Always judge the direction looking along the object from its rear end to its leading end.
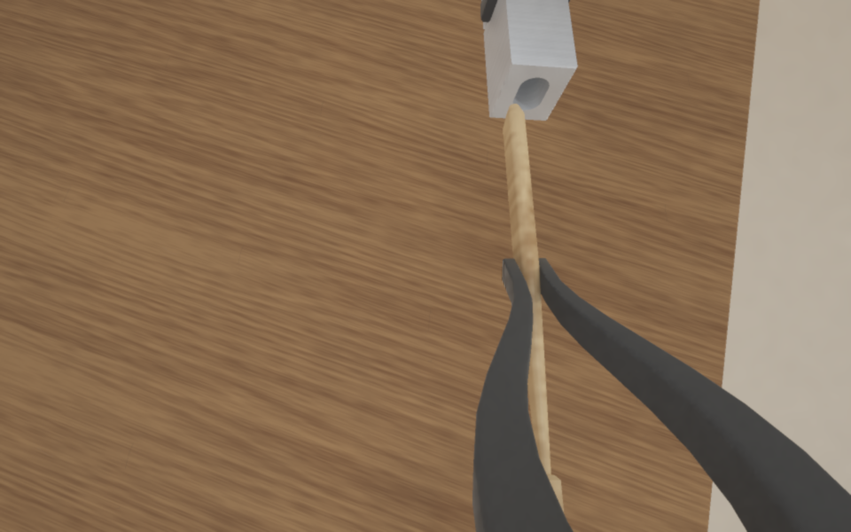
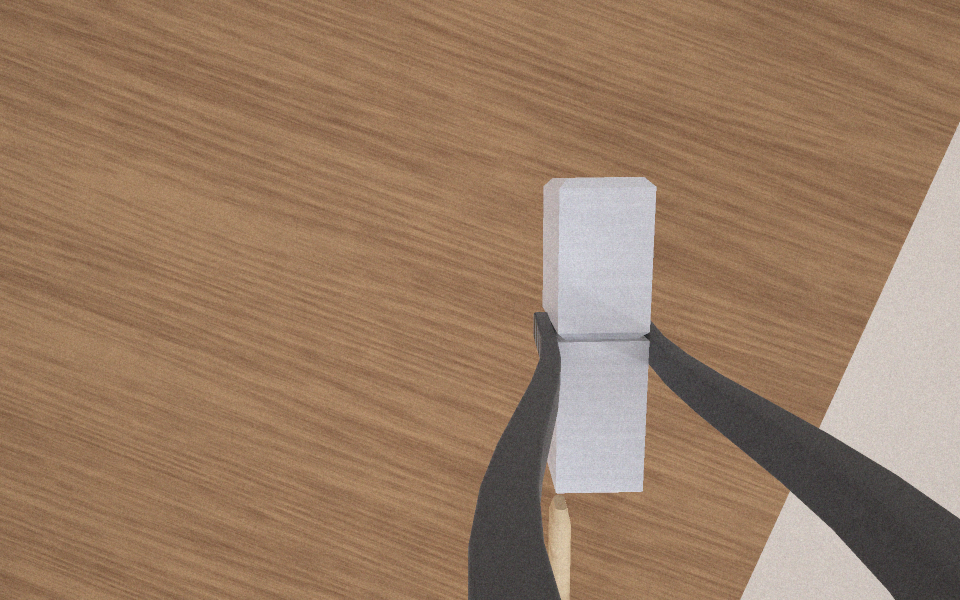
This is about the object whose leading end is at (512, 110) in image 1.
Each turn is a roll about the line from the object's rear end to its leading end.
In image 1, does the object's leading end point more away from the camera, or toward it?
away
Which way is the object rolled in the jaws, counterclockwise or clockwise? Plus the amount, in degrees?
clockwise, 4°
